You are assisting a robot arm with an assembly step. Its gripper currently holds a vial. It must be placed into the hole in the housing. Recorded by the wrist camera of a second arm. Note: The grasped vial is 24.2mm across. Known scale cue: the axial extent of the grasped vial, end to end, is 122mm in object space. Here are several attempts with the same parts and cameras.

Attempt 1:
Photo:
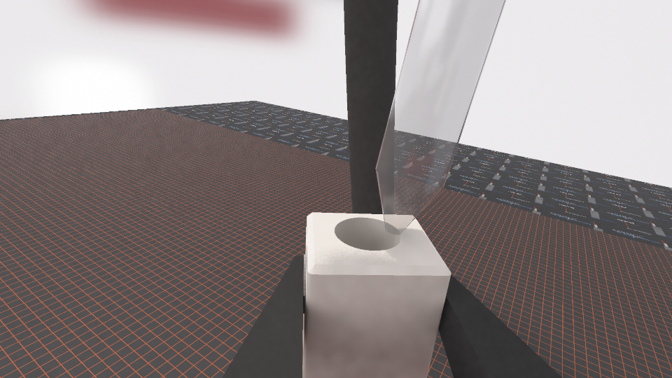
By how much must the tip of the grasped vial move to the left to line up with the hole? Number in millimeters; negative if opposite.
+9
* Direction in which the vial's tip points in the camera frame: [-0.20, 0.92, 0.34]

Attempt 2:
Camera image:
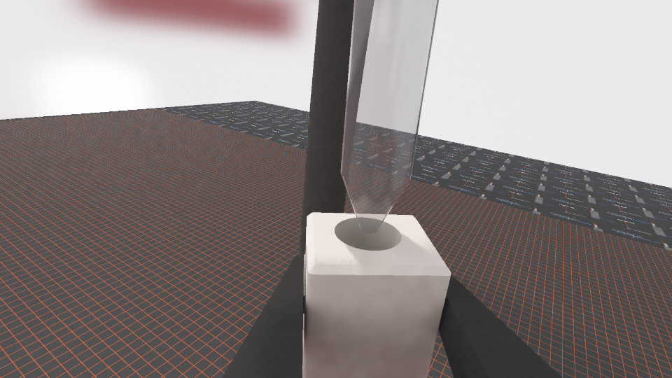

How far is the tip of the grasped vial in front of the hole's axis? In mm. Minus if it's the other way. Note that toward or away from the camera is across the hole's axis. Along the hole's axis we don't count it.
0

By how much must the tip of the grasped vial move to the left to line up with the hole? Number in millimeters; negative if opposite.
0
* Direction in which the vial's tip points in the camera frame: [-0.07, 0.93, 0.37]

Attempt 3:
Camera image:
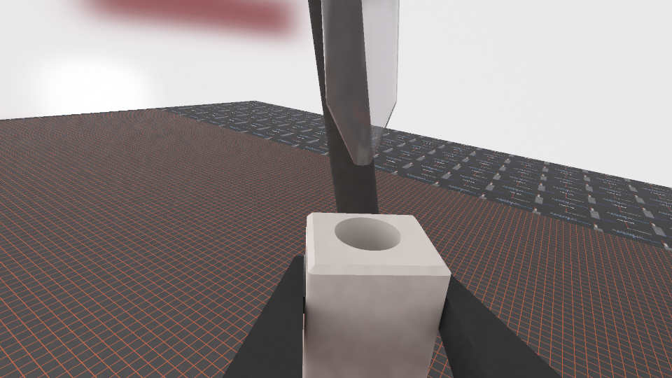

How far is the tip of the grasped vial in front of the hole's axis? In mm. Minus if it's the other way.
-8

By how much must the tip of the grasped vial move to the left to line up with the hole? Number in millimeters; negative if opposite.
-5
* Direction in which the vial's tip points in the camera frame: [0.04, 0.93, 0.37]

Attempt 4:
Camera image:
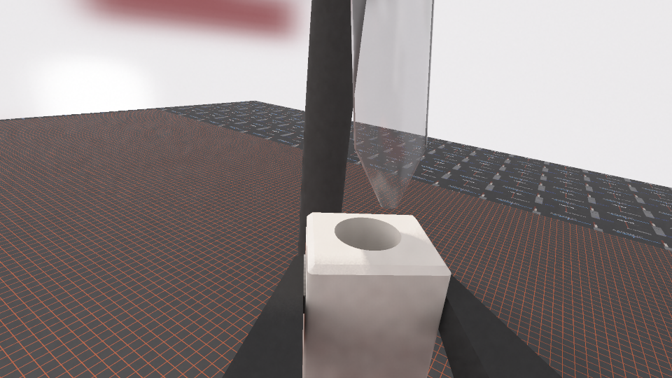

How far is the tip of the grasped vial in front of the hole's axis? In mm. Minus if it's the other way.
-2

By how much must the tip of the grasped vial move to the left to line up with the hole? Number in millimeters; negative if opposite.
+6
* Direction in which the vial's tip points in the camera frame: [0.04, 0.93, 0.36]

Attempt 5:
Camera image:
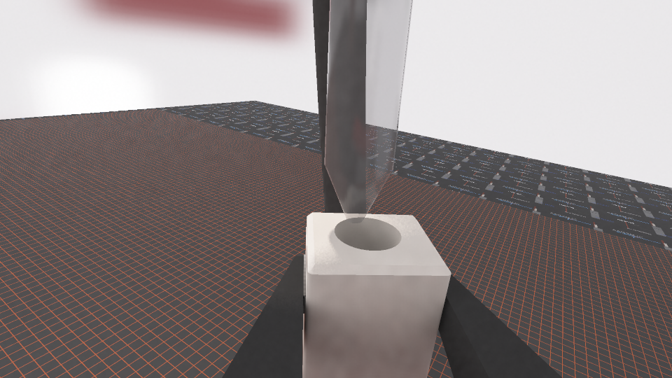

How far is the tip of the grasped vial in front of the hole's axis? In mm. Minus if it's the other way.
-3

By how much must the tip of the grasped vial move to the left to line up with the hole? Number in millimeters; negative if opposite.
-5
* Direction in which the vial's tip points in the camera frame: [-0.04, 0.92, 0.40]
